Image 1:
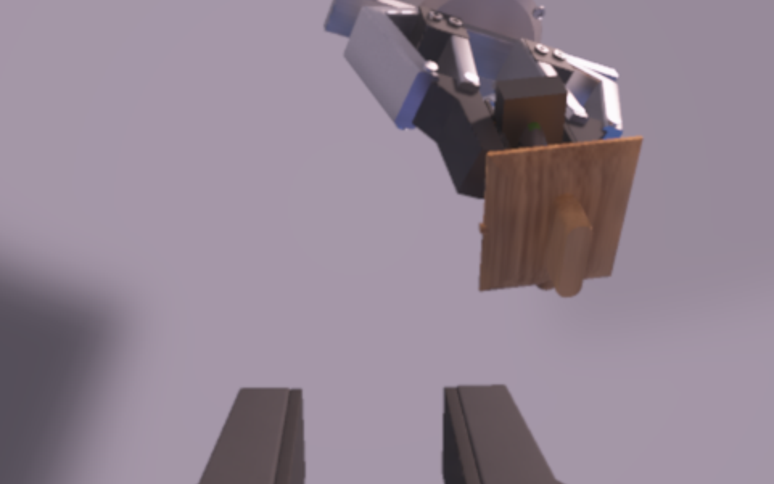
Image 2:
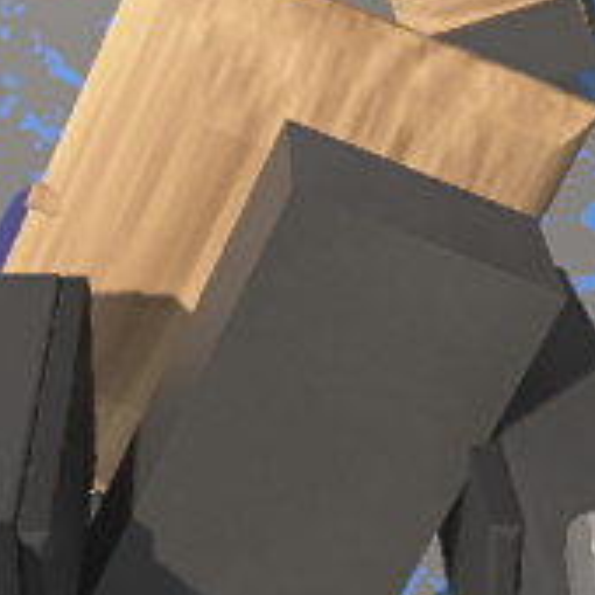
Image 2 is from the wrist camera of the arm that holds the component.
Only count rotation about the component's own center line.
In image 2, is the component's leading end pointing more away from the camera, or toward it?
away
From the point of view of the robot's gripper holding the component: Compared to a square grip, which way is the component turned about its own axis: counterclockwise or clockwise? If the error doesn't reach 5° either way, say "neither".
clockwise
